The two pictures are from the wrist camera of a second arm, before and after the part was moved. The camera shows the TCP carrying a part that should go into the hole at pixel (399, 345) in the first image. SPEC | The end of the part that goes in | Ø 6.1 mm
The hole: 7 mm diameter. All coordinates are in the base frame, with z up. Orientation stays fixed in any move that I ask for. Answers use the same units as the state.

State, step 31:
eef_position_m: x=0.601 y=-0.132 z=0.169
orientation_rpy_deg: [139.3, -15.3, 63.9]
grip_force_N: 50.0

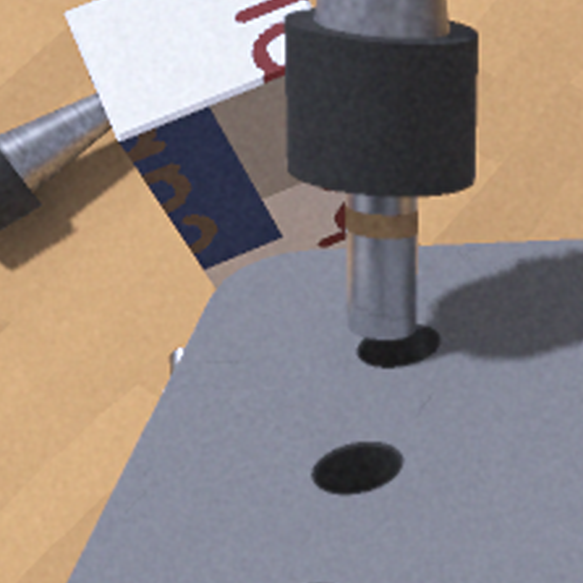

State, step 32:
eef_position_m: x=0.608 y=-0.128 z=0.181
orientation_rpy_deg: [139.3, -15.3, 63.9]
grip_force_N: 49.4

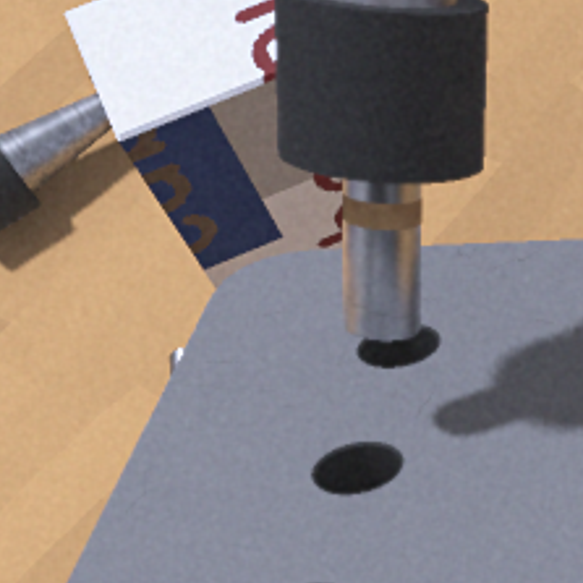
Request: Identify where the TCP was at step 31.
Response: x=0.601 y=-0.132 z=0.169
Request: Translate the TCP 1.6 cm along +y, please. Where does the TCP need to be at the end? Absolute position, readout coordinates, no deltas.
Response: x=0.608 y=-0.112 z=0.181
